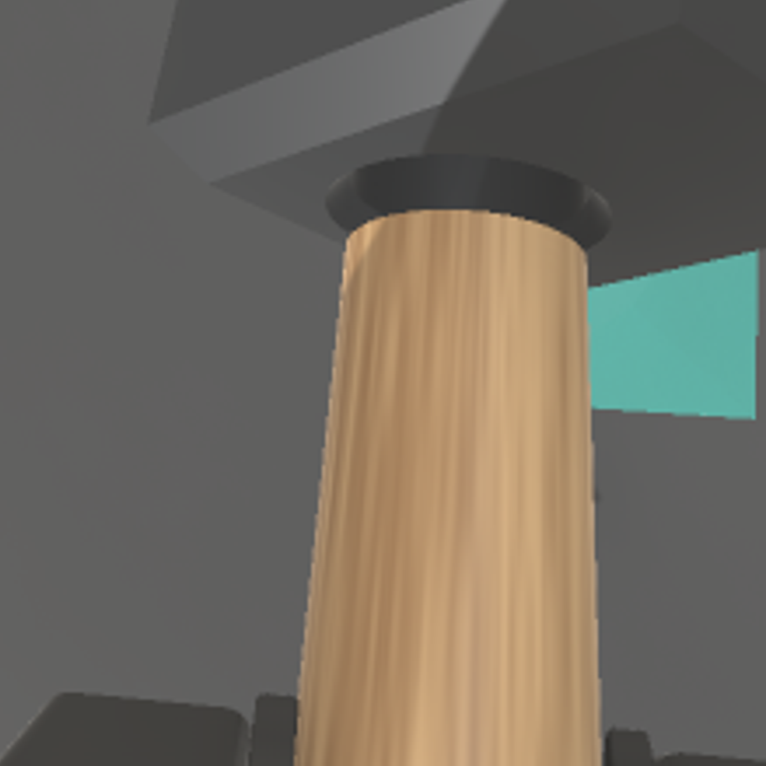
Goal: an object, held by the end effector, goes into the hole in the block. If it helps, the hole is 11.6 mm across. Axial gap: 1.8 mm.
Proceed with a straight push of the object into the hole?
Yes. It's lined up and straight, so push it straight in.
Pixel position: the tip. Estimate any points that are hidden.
(465, 256)
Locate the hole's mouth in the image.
(468, 214)
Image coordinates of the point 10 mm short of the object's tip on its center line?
(455, 530)
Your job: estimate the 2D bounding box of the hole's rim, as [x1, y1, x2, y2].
[349, 164, 589, 258]
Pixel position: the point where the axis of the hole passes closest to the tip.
(466, 257)
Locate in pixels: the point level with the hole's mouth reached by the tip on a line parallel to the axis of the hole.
(467, 213)
